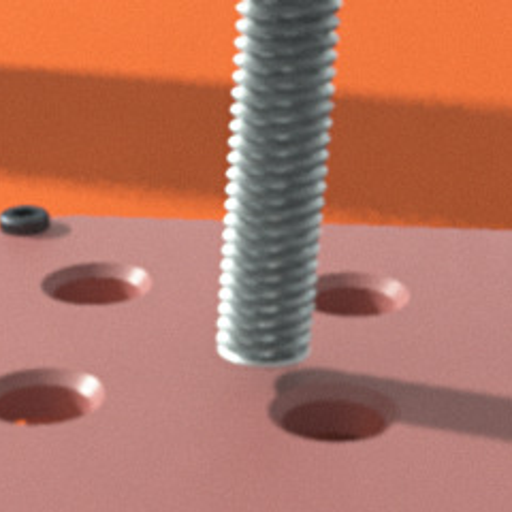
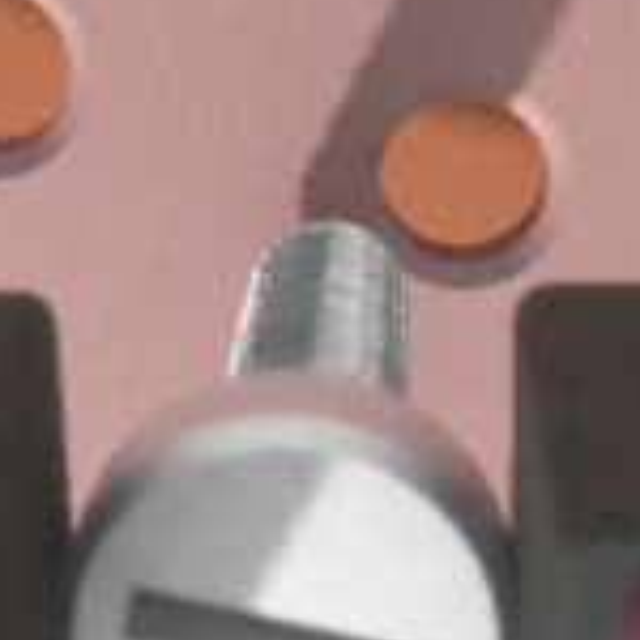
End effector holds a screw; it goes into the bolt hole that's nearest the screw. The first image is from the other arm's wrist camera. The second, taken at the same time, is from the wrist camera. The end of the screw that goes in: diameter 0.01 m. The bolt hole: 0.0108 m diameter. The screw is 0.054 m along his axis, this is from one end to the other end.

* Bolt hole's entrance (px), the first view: [333, 411]
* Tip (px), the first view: [263, 352]
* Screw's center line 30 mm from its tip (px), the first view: [285, 63]
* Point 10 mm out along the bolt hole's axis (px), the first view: [337, 320]
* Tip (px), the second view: [329, 295]
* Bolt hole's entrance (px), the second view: [465, 187]
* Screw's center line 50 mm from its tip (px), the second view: [289, 610]
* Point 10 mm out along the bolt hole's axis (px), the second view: [472, 233]
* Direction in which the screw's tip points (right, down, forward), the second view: [0.01, -0.35, 0.94]
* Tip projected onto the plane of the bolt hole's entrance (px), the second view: [330, 280]
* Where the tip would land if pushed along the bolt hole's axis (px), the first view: [263, 378]
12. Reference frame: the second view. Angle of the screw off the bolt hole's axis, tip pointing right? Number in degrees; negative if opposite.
0.9
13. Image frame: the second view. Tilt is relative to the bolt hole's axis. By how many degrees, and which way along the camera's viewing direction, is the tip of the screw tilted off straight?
3.2° away from the camera
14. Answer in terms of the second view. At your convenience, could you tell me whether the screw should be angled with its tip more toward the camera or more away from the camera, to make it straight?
Toward
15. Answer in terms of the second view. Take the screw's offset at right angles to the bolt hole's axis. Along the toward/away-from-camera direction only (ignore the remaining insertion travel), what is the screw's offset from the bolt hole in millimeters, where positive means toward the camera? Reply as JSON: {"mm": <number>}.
{"mm": -5.7}
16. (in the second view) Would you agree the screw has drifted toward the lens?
No
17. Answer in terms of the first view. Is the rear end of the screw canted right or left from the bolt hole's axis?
Right
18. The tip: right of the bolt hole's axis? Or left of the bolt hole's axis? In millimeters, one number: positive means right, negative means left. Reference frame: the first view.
-7.4
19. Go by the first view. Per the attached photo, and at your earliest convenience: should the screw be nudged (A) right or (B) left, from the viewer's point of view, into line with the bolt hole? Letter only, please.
A
